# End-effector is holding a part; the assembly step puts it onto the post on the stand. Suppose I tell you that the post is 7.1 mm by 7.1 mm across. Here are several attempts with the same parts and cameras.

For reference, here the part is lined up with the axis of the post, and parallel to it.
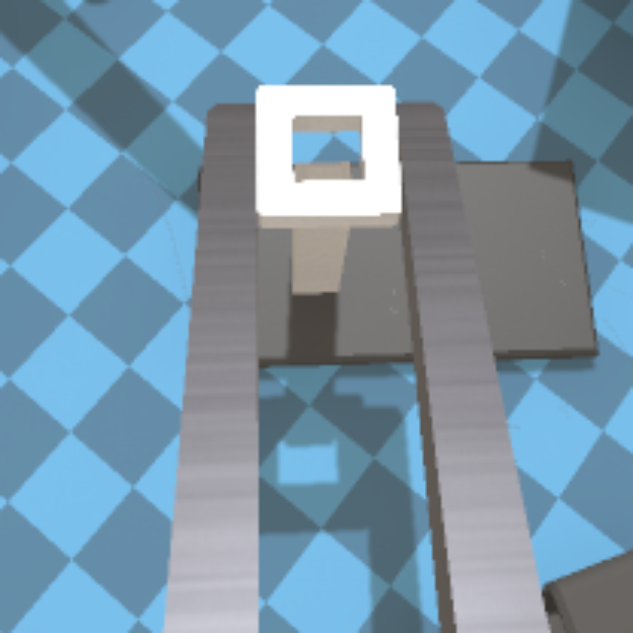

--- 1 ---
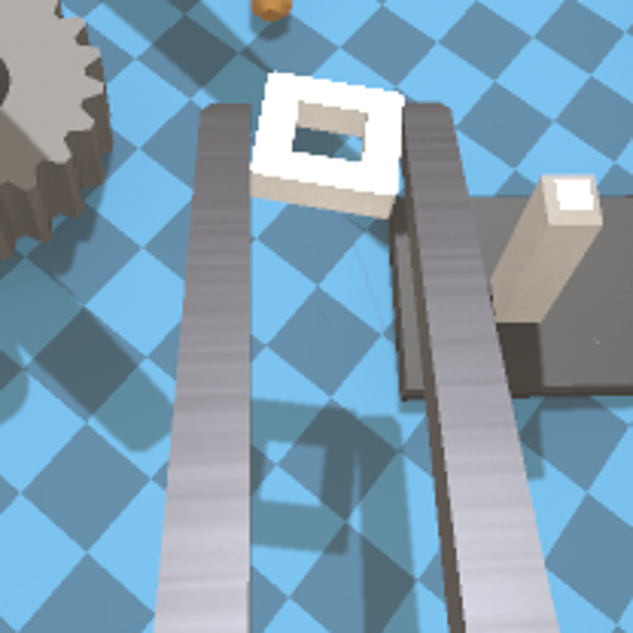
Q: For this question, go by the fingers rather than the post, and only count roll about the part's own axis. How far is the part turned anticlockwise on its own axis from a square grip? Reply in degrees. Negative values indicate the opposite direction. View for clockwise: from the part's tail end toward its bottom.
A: -8
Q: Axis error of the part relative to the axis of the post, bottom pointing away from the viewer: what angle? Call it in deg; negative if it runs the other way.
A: -14
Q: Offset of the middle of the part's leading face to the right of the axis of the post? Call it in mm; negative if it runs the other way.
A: -31
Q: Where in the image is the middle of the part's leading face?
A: (325, 156)

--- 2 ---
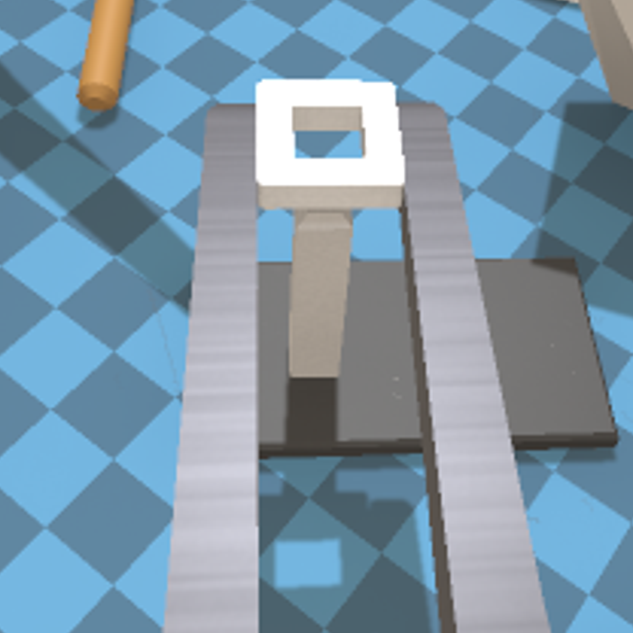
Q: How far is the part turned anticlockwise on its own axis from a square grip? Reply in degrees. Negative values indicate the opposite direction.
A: 0
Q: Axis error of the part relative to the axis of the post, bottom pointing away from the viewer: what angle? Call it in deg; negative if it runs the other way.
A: 0
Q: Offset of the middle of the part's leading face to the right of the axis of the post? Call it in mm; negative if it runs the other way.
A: 0
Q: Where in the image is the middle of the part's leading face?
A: (327, 156)
